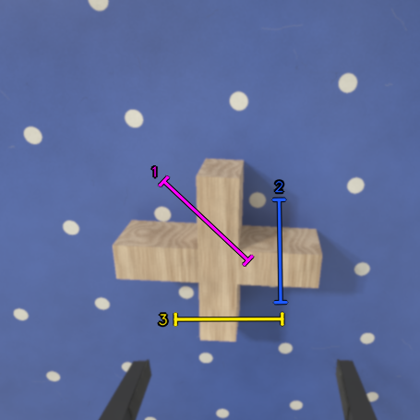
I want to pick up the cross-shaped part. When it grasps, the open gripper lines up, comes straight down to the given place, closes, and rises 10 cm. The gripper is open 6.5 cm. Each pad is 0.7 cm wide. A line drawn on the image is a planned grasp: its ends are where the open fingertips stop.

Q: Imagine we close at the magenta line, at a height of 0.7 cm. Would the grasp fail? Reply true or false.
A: true
